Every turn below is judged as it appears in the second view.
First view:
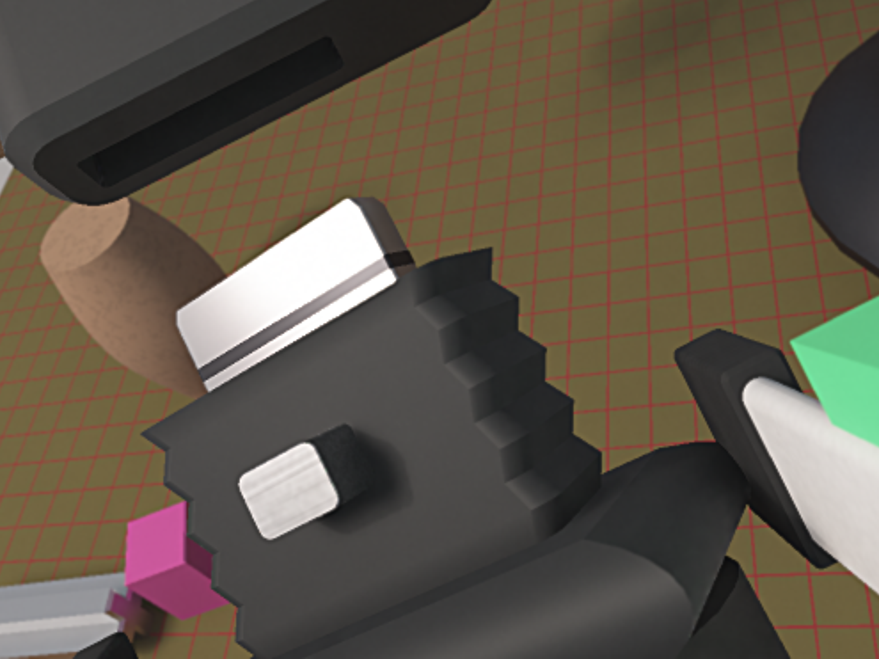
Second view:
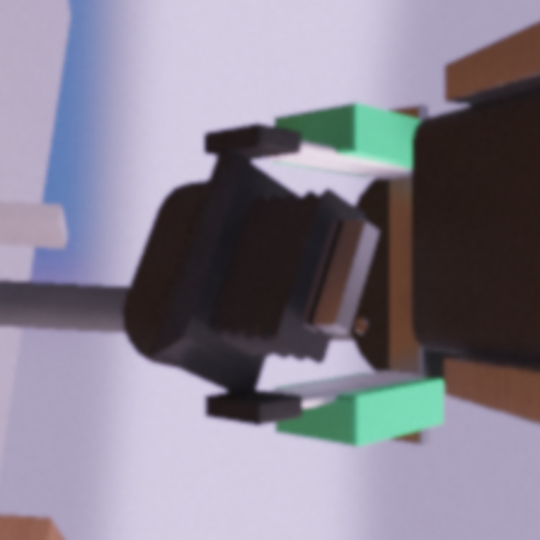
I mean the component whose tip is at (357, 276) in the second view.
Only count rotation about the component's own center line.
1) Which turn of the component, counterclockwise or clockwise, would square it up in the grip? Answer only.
counterclockwise

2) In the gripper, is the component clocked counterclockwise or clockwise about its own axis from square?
clockwise
